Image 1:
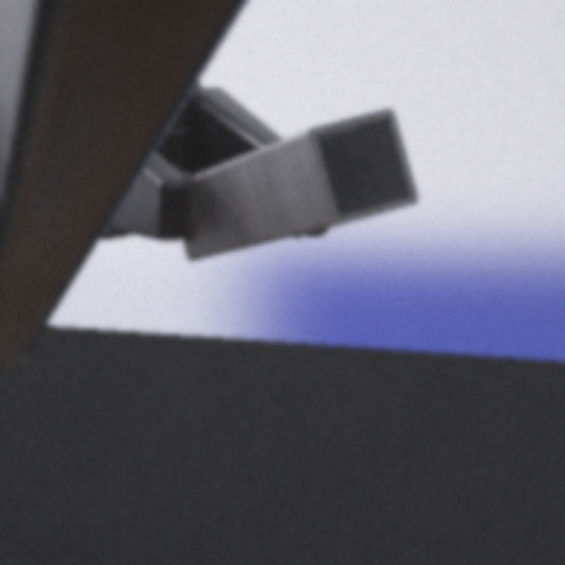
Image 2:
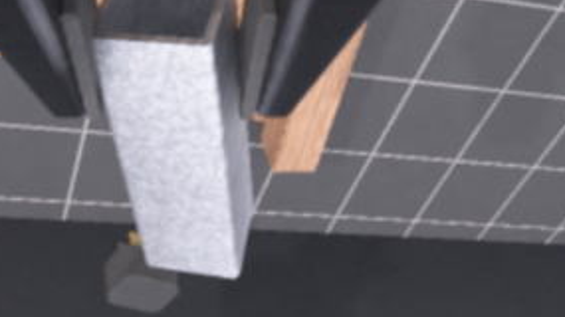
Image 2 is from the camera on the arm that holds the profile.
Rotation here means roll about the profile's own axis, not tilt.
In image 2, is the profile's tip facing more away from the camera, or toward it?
away

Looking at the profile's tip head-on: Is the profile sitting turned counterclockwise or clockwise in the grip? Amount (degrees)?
13 degrees counterclockwise

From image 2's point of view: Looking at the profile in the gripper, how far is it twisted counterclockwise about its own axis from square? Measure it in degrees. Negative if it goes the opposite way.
-13

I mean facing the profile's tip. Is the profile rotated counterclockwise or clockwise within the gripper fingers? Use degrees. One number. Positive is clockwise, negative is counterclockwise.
-13

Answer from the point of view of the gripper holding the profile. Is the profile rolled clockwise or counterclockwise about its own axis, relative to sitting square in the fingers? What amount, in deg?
13 degrees clockwise
